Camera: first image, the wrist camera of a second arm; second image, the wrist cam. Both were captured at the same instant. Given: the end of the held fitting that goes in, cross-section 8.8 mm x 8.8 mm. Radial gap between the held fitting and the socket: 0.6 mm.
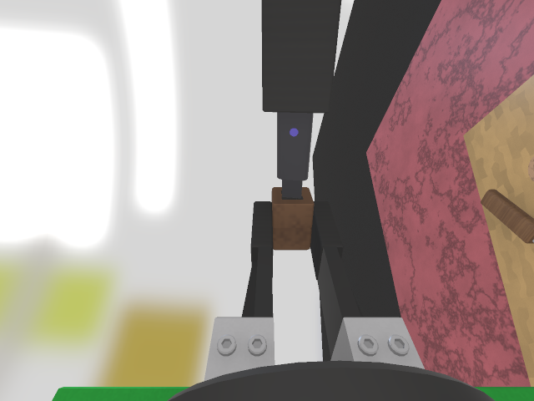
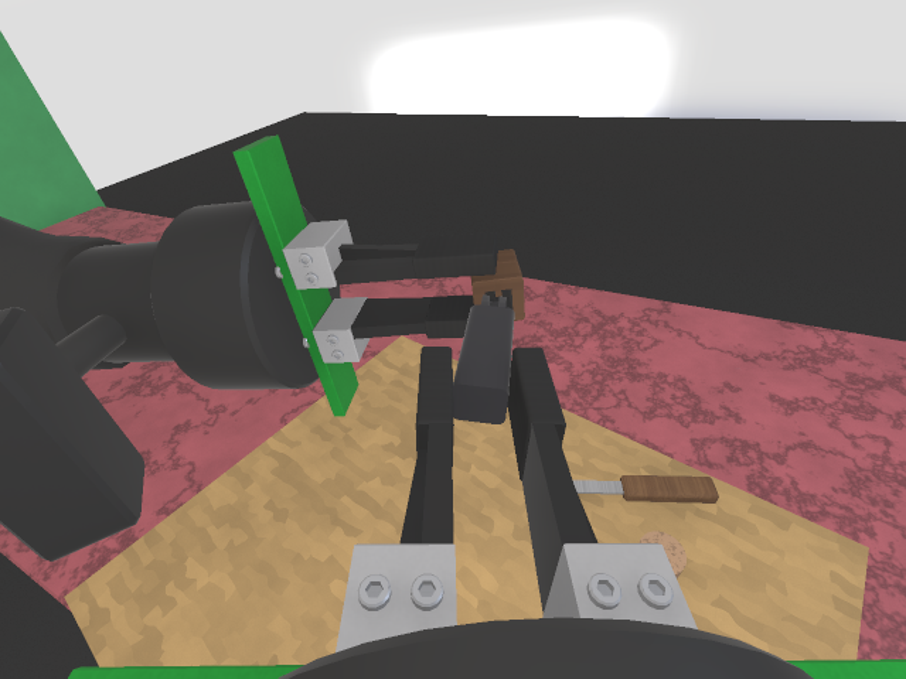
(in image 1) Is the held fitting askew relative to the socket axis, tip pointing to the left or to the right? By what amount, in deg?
0°

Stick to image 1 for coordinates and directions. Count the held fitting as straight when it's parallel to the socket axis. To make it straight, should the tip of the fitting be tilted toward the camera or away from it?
The tip should be tilted 10° toward the camera.

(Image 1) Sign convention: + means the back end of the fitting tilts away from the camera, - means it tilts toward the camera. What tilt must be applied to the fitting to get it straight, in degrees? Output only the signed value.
+10

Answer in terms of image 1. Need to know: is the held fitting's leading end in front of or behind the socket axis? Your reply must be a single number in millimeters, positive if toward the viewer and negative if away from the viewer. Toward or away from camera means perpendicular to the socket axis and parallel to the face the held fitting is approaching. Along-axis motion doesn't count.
2.2

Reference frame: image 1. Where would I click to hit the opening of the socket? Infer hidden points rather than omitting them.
(291, 195)

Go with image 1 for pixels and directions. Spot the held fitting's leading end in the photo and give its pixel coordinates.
(292, 192)

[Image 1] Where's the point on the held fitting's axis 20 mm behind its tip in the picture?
(293, 153)

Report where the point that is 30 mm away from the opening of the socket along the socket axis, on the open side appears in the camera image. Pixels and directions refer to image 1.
(294, 132)

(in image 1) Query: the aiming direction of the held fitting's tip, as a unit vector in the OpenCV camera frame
[0.02, 0.80, 0.60]

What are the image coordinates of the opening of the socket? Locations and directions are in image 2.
(499, 302)

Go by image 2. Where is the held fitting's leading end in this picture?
(493, 305)

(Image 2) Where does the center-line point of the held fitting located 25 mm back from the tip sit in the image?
(488, 344)

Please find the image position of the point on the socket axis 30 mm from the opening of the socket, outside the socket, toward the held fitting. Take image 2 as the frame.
(508, 348)

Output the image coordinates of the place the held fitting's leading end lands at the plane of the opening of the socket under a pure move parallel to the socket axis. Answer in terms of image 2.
(493, 302)

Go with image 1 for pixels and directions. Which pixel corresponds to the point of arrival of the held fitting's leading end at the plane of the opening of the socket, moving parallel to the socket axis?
(292, 197)
